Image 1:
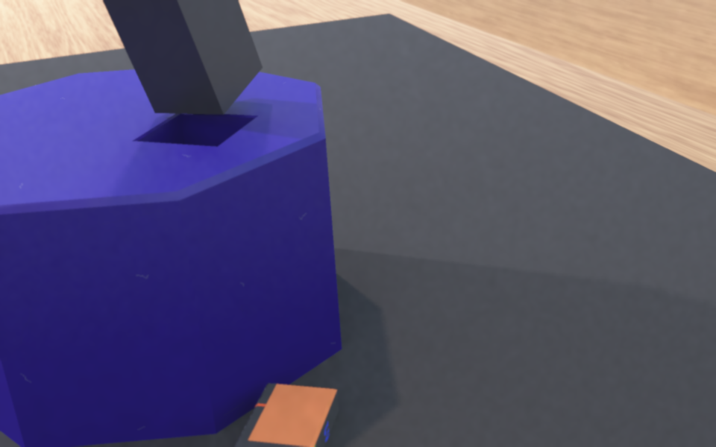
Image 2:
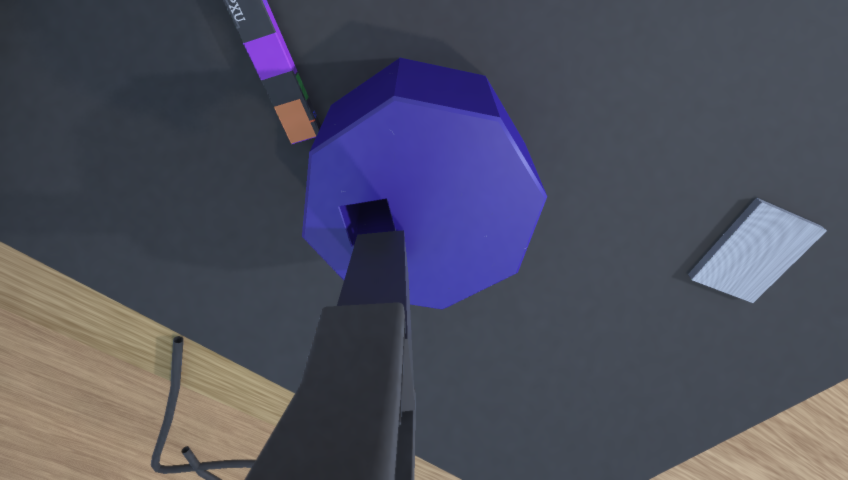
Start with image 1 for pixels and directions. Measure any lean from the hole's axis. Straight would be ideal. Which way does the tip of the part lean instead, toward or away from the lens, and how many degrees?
Away from the lens, 12°
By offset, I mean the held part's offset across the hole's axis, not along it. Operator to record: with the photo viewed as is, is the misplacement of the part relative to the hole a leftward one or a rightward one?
Rightward
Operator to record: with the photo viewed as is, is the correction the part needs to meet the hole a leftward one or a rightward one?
Leftward
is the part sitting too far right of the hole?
yes
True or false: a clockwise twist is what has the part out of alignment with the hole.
True
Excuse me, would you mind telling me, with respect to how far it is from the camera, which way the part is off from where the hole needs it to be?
Too far from the camera
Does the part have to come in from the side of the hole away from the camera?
Yes
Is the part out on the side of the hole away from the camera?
Yes
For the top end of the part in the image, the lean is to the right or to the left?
left
